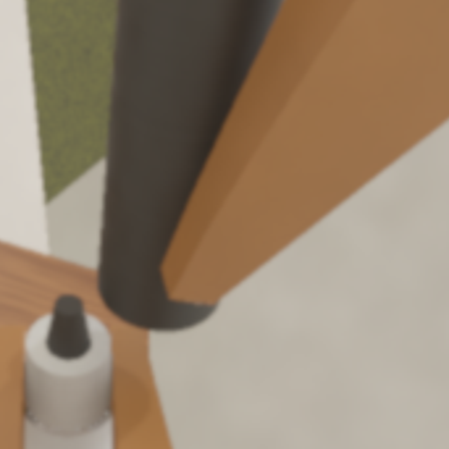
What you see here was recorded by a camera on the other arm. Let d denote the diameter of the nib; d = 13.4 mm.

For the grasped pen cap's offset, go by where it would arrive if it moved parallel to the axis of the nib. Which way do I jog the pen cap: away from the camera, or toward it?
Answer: toward
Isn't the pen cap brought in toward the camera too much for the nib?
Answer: No
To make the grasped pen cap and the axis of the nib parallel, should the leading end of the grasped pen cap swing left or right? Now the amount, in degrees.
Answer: right, 1°
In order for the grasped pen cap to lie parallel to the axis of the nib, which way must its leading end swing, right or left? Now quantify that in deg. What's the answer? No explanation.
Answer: right, 1°
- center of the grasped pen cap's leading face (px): (159, 286)
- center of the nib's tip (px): (68, 304)
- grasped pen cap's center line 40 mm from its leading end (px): (195, 32)
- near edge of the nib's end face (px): (67, 315)
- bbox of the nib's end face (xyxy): [54, 293, 83, 315]
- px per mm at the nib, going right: 7.3
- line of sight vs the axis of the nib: 43°
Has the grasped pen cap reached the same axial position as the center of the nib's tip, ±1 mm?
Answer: yes
